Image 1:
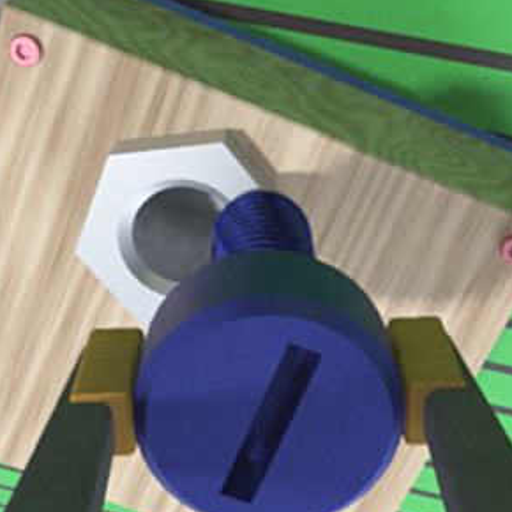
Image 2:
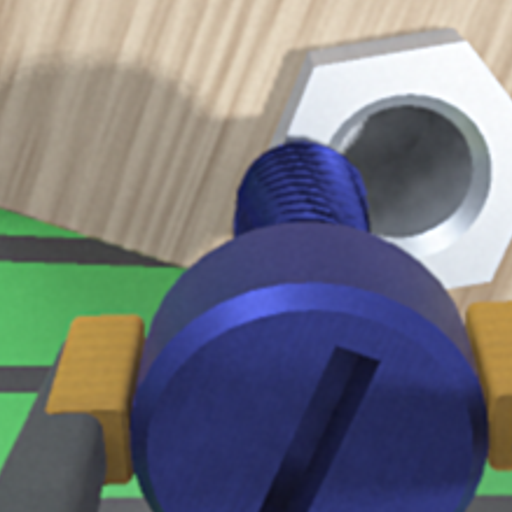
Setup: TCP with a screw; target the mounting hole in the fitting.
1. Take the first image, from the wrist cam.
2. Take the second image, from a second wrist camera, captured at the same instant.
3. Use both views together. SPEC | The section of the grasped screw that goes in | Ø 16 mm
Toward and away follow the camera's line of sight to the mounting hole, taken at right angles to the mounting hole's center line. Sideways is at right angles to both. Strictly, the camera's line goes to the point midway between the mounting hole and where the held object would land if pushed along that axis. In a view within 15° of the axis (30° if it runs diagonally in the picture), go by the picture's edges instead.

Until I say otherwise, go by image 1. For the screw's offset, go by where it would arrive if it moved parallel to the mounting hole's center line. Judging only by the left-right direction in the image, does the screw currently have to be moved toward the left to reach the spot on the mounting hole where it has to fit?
Yes

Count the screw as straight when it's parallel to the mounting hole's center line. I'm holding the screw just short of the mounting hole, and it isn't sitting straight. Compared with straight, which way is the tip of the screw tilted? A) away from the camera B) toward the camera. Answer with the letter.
A

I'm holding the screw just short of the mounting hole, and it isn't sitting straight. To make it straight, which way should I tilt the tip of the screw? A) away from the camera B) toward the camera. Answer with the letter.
B

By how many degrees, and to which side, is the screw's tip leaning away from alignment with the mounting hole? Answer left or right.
4 degrees, left

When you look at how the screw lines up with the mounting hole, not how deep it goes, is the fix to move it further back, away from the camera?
Yes

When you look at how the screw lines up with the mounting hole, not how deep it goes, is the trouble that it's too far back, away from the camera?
No

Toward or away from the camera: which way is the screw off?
Toward the camera
